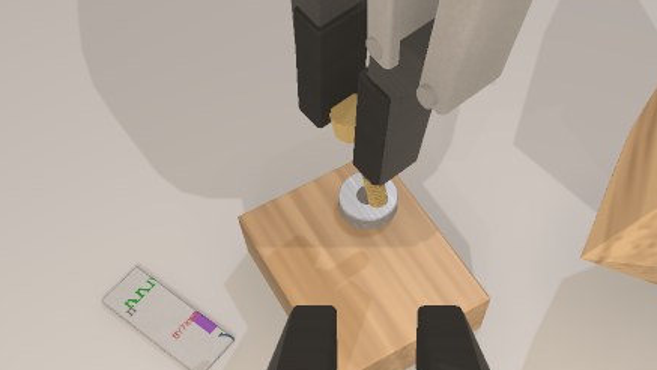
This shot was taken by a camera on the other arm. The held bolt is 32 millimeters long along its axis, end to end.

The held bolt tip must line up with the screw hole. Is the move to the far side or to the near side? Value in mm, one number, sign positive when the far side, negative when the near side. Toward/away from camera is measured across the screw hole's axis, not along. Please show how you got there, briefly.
Tip at (378, 201), screw hole at (368, 194)
Gap along the axis ≈ 10.9 mm
Pushed straight in, it lands at (378, 222)
Its miss has a component of 27.5 px to the near side
Scale that way ≈ 2.67 px/mm
Offset = 27.5 / 2.67 = 10.3 mm
Final answer: 10.3

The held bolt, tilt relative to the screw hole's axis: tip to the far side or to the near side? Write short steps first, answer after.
If it were straight, the held bolt would be seen about 35° from end-on
It's seen about 49° from end-on
Its back end leans 49 - 35 = 14° to the far side, so its tip points to the near side
Final answer: Near side

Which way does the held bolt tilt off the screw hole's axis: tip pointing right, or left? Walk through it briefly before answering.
Tip at (378, 201)
30 mm back along its center line: (358, 115)
If it were straight, that would be at (380, 132)
The difference has a component of 22.6 px left
At about 3.85 px/mm, that's 22.6 / 3.85 = 5.9 mm
Its back end leans asin(5.9 / 30) = 11° that way, so its tip points right
Final answer: Right

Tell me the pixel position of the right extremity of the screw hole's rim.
(379, 194)

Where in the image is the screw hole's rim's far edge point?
(368, 185)

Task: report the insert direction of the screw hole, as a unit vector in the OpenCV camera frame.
[0.02, 0.40, 0.91]

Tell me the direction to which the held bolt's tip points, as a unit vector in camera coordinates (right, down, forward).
[0.21, 0.59, 0.78]
